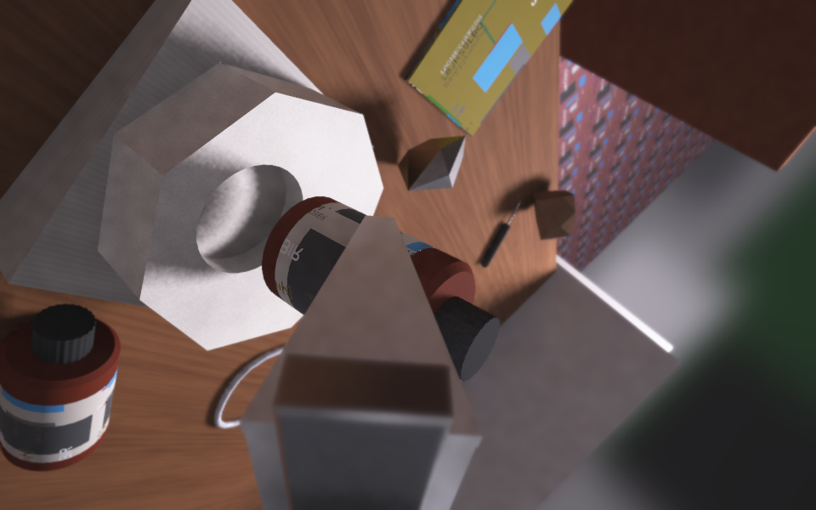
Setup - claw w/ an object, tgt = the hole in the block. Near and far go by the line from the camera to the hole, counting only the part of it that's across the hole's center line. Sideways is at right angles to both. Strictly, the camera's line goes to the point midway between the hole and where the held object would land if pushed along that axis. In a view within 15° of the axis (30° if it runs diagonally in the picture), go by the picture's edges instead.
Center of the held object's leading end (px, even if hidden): (304, 246)
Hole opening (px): (254, 221)
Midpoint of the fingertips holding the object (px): (375, 276)
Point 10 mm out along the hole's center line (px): (273, 236)

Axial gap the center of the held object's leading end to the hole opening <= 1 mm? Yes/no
No
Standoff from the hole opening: 11.6 mm
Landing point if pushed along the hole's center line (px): (283, 230)
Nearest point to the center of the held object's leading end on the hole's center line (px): (276, 238)

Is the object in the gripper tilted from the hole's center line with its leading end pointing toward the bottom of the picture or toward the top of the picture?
Down

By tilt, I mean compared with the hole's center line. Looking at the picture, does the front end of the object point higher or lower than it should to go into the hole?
lower

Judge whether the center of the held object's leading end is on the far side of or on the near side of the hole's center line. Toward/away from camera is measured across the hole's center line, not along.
Far side

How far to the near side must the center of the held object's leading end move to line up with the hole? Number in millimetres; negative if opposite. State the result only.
12.7

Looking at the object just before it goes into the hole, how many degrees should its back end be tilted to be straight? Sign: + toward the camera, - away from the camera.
-3°
